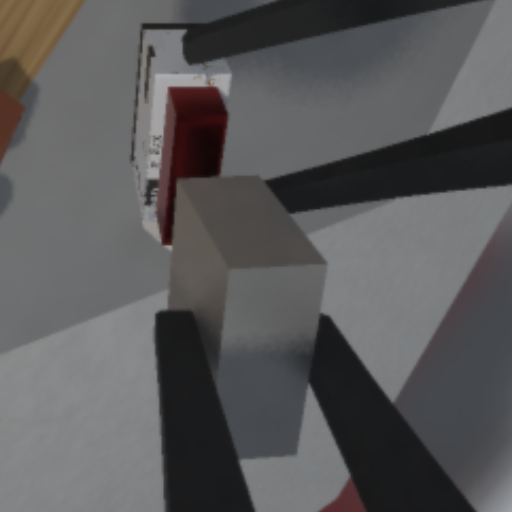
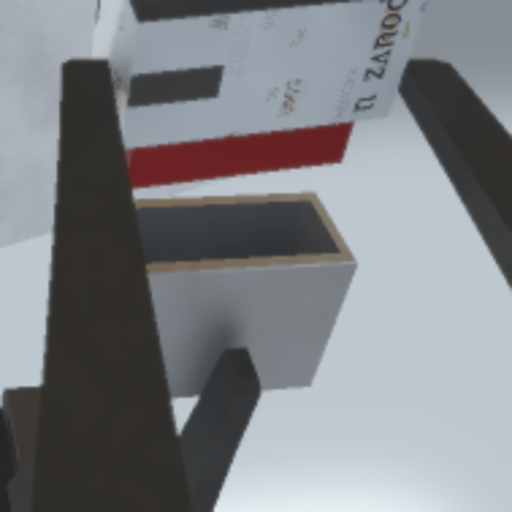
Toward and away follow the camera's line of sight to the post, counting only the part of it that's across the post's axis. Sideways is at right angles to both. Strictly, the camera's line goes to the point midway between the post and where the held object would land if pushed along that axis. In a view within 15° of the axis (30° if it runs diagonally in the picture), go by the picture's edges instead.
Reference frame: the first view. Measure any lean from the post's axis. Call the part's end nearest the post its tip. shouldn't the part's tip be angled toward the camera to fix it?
yes

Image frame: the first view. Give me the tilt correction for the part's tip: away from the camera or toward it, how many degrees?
Toward the camera, 5°

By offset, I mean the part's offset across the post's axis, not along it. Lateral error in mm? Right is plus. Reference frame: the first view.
-1.4 mm

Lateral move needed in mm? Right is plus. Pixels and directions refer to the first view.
1.4 mm

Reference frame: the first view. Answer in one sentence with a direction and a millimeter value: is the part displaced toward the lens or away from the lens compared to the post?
It is displaced 4.5 mm away from the lens.

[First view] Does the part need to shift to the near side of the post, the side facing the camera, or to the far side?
near

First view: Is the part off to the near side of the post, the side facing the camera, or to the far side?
far

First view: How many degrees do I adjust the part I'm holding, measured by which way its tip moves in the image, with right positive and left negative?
8°

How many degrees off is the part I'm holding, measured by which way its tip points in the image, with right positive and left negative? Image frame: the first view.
-8°

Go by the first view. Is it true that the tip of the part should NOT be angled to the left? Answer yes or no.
yes
